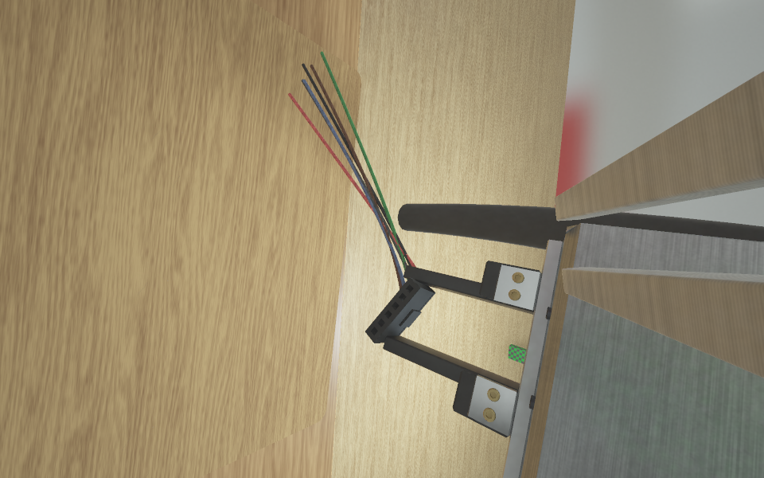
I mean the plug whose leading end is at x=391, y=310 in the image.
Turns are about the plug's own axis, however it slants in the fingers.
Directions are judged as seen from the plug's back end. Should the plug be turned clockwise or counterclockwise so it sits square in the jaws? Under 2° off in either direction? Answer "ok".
Clockwise
